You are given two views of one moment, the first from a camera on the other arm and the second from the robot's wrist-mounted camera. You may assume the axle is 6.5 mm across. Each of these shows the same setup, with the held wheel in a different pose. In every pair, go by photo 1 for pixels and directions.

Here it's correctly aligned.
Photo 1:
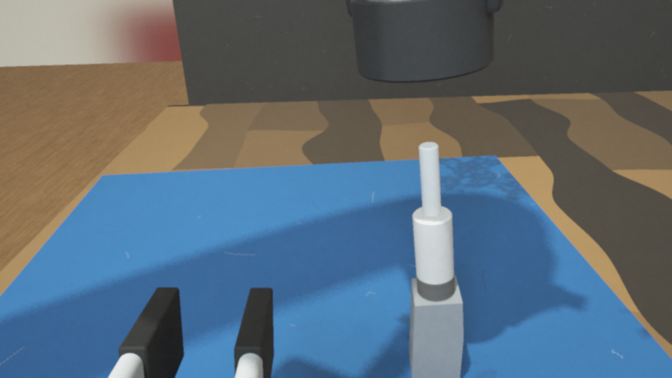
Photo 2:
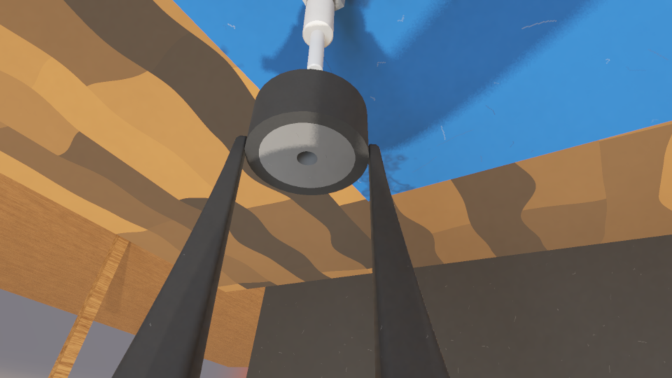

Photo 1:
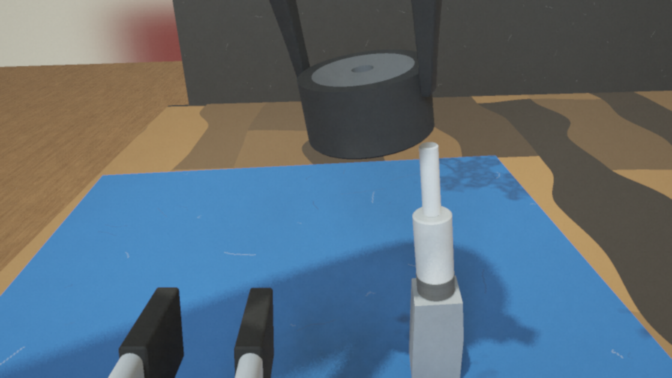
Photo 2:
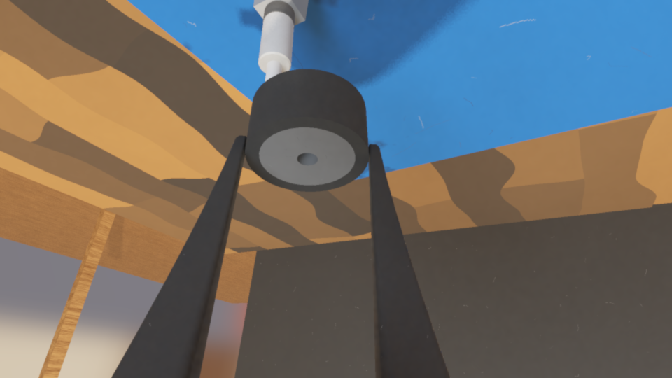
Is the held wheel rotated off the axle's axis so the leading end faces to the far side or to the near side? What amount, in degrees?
3 degrees to the far side

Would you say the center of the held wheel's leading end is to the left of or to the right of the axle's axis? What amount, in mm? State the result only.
18.8 mm left

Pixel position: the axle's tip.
(428, 145)
